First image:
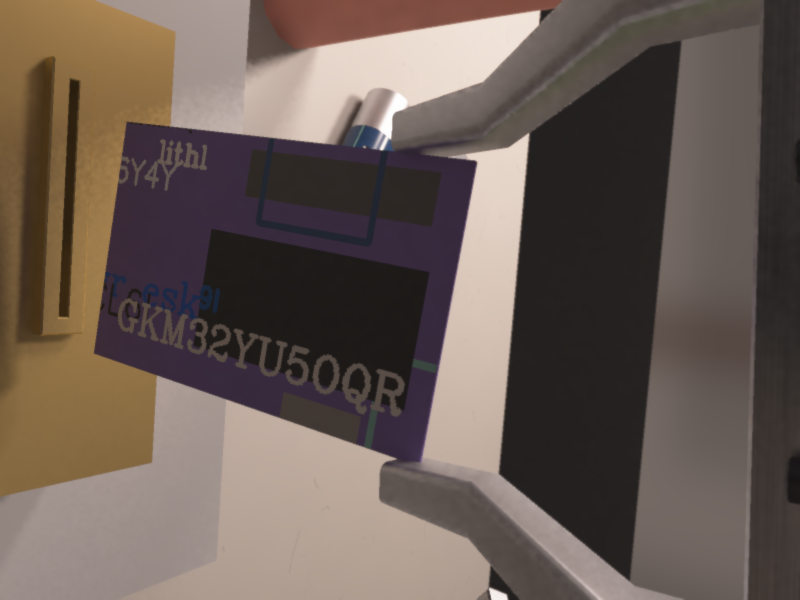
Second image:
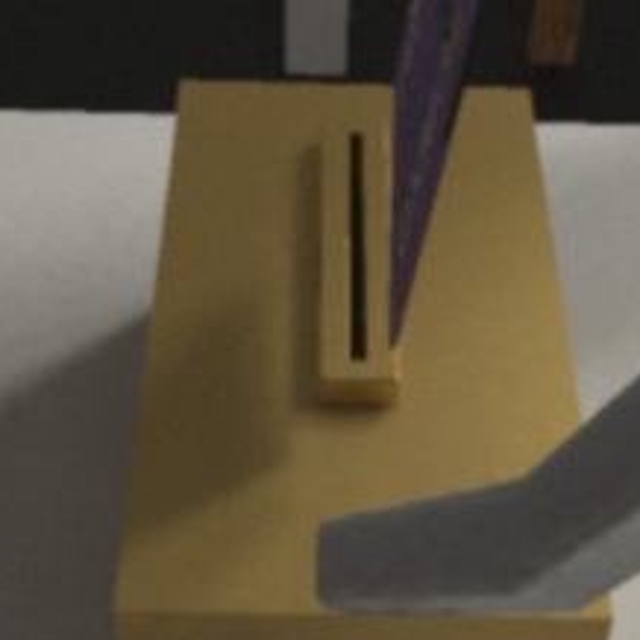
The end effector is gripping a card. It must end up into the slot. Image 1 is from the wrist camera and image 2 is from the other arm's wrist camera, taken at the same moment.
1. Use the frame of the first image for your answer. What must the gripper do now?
Tilt the card's rear end 7.0° up in the image and 7.4° toward the camera, pivoting on its tip. Move the card 8.8 mm up in the image and 3.9 mm toward the camera. Then push it straight in.

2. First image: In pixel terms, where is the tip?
(110, 239)

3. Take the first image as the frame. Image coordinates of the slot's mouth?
(69, 199)

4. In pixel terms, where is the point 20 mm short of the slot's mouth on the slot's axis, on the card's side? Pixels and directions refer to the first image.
(118, 199)

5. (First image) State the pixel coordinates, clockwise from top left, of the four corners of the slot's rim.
(70, 79), (79, 82), (68, 316), (59, 316)

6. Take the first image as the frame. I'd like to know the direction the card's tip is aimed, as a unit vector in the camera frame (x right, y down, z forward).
[-0.87, -0.20, 0.45]

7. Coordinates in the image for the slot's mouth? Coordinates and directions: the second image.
(356, 236)

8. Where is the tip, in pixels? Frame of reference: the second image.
(394, 205)

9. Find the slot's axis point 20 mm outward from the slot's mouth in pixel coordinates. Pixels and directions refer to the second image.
(361, 103)

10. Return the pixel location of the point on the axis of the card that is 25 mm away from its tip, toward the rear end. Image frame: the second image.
(434, 34)

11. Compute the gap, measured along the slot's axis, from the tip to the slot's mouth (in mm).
10.5 mm

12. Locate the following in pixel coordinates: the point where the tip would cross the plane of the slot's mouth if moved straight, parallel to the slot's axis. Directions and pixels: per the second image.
(390, 273)

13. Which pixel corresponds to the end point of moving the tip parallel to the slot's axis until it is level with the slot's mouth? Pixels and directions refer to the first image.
(86, 237)

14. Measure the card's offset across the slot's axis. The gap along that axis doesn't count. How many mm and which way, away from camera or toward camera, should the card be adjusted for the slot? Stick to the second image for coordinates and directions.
8.3 mm away from the camera.
